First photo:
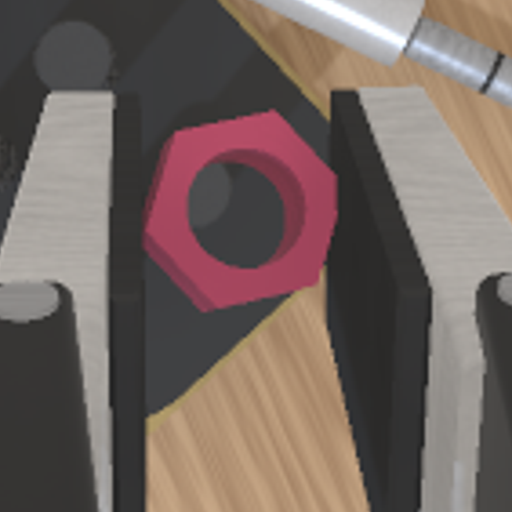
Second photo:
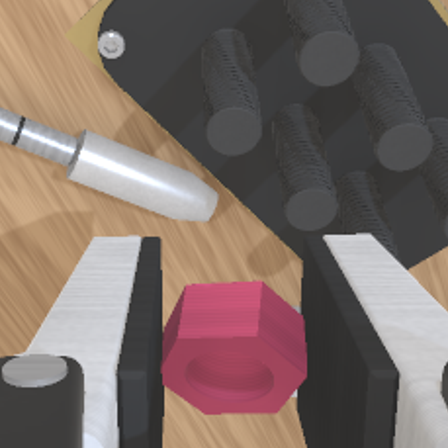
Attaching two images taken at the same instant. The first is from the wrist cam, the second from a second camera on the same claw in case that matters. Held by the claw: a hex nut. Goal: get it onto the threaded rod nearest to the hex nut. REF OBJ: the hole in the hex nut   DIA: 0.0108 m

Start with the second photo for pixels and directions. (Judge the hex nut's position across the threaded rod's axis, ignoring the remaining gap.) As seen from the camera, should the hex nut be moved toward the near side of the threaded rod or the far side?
far

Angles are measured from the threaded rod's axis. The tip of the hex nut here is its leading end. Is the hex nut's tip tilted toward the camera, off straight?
Yes.

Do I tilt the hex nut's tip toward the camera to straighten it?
No.

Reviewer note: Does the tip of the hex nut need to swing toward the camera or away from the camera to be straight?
The tip needs to swing 8° away from the camera.

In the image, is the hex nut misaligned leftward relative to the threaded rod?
Yes

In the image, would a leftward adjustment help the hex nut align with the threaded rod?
No

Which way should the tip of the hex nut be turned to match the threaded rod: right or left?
Left
